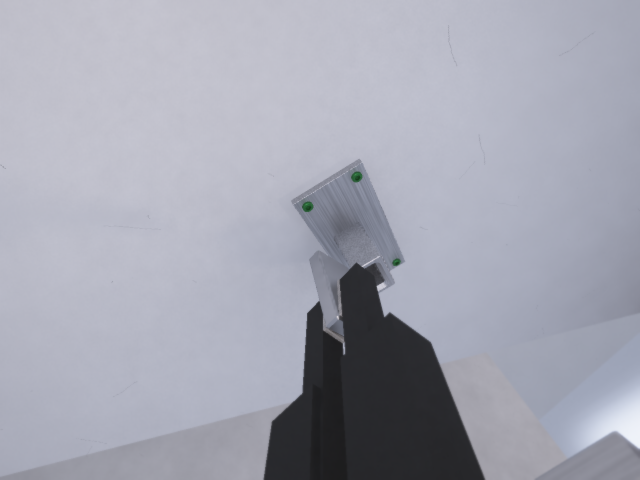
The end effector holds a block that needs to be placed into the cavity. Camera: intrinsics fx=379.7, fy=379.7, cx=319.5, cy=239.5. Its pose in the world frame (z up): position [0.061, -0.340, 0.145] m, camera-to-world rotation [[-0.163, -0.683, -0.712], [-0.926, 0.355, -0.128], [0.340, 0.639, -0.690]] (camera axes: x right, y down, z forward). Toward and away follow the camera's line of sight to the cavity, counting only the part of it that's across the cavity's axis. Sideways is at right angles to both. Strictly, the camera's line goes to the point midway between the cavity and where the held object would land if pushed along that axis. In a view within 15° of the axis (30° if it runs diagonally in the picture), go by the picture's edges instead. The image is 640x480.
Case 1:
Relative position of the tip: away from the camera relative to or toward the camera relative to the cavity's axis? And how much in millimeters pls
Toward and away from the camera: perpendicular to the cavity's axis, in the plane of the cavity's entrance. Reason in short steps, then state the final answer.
Tip at (328, 263), cavity at (375, 278)
Gap along the axis ≈ 2.3 mm
Pushed straight in, it lands at (326, 260)
Its miss has a component of 39.7 px toward the camera
Scale that way ≈ 1.24 px/mm
Offset = 39.7 / 1.24 = 32.0 mm
Answer: toward, 32.0 mm
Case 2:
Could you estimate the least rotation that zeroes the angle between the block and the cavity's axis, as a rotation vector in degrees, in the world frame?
[8, -12, 0]
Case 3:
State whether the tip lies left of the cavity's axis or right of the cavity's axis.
left
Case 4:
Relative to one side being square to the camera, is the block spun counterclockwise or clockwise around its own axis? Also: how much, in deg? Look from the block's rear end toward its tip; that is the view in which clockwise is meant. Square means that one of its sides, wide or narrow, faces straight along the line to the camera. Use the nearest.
counterclockwise, 35°
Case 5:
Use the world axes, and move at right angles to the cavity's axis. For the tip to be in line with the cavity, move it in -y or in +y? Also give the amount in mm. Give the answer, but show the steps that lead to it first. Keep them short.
Move right ≈ 16.1 mm, along [0.22, -0.97, 0.00]
Move away from the camera ≈ 32.0 mm, along [-0.97, -0.22, 0.00]
y: 16.1 × -0.97 + 32.0 × -0.22 = -22.7 mm
Answer: -y, 22.7 mm
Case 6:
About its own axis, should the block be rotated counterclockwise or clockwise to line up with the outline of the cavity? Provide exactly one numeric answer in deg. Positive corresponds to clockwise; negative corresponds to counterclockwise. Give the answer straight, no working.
23
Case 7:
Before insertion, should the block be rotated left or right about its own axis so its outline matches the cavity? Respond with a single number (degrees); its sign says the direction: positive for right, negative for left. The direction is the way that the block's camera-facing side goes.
23
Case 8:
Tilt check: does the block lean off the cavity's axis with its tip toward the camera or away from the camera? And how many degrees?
away, 13°
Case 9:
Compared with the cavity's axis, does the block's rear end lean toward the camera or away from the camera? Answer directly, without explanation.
toward
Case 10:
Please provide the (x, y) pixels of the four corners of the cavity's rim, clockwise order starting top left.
(362, 272), (376, 264), (387, 283), (374, 291)
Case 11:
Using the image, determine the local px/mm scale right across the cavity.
1.9
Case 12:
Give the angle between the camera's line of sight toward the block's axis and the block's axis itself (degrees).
38°
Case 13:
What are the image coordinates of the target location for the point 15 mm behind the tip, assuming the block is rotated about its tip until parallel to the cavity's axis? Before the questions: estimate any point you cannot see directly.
(341, 287)
